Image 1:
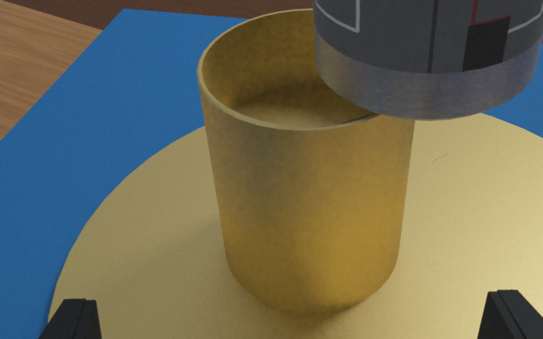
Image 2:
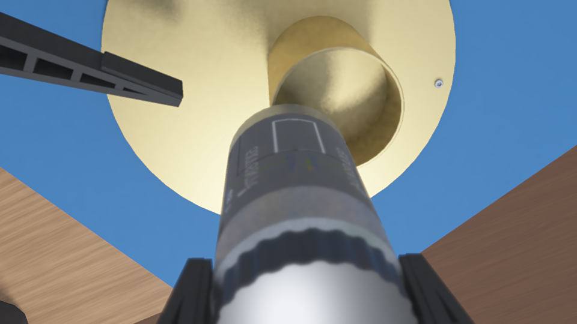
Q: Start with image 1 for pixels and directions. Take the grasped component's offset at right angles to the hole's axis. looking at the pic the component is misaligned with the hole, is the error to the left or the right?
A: to the right
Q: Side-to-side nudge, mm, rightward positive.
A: -25.9 mm
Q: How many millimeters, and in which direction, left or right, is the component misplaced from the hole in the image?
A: 25.9 mm, right
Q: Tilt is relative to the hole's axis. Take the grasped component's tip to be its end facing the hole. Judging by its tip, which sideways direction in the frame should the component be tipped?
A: Left
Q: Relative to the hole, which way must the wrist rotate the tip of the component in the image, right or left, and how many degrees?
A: Left, 2 degrees
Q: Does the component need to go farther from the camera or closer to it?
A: Farther from the camera, by 4.1 mm.
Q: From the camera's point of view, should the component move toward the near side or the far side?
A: Toward the far side.
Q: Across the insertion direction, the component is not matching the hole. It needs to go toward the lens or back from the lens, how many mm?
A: Back from the lens, 4.1 mm.
